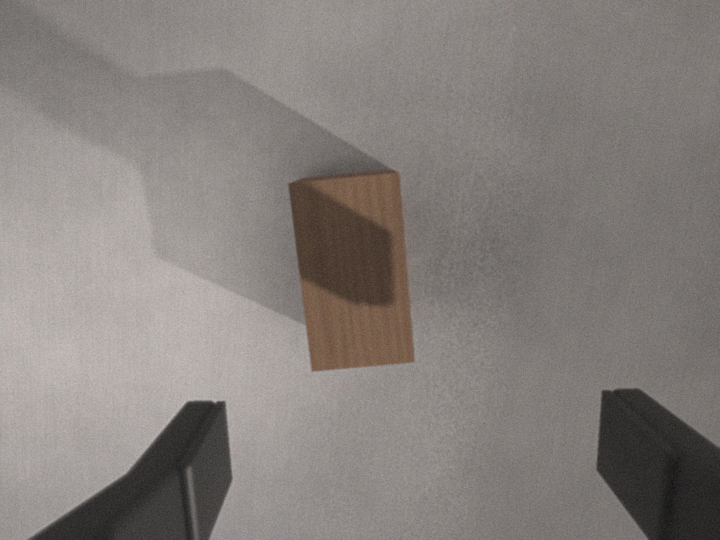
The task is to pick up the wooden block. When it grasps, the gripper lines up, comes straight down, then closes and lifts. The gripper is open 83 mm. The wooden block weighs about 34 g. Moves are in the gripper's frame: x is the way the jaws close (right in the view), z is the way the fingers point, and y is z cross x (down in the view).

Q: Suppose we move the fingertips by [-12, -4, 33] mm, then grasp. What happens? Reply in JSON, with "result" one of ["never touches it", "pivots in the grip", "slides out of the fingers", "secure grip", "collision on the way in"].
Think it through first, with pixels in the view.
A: Open fingertips: [212, 368] and [505, 360]
Their height above the table: 37 mm
Way in: clear.
Between the pads: nothing. They close 2 mm short of it.
Answer: {"result": "never touches it"}

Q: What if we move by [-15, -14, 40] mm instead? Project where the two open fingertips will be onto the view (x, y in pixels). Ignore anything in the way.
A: [207, 327] and [490, 319]

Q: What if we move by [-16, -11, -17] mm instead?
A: [121, 436] and [558, 424]
